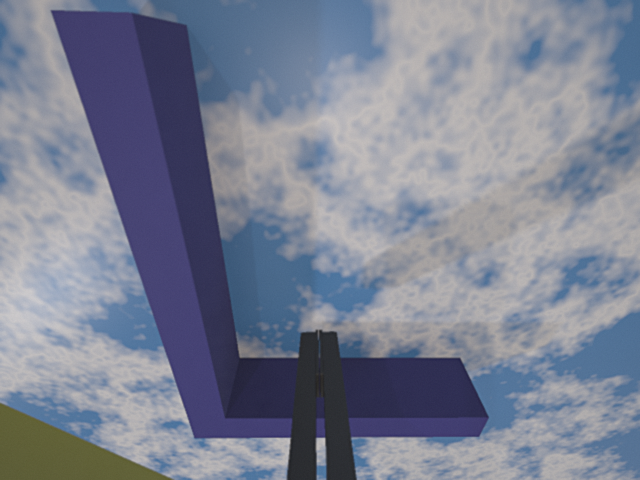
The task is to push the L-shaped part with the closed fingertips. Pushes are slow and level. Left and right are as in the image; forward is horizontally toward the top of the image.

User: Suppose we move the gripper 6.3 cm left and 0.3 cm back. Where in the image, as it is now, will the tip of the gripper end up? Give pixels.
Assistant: (166, 348)

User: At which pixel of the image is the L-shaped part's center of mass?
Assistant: (271, 336)

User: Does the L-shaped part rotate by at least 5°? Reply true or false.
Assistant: false

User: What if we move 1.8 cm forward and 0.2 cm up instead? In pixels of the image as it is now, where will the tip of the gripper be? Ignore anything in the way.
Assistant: (319, 312)

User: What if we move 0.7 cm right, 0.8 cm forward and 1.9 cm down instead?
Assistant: (333, 294)

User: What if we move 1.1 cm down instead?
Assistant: (318, 321)

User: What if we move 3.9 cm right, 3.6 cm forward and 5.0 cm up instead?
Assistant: (503, 404)
